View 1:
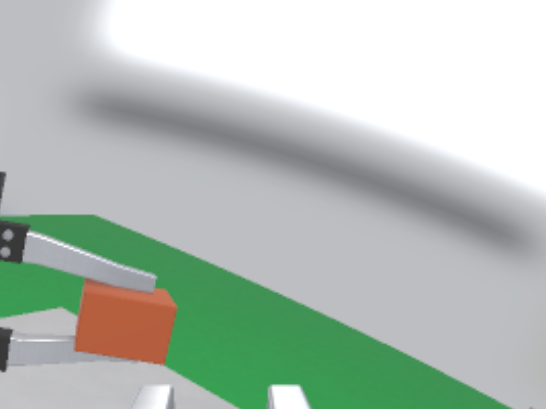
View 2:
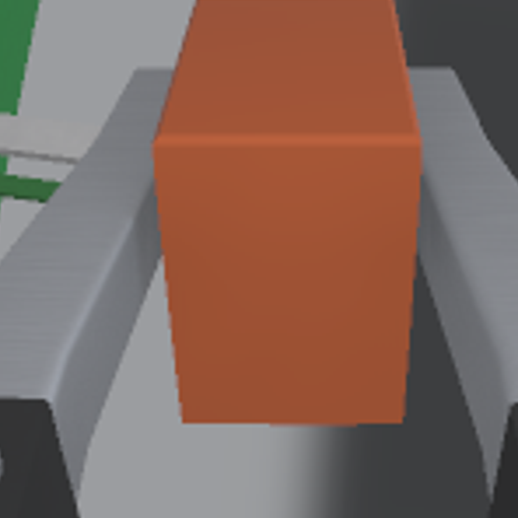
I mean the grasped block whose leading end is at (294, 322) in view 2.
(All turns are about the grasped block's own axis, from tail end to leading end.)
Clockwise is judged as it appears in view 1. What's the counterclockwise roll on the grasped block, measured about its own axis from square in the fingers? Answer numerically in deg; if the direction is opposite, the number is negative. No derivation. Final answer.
0
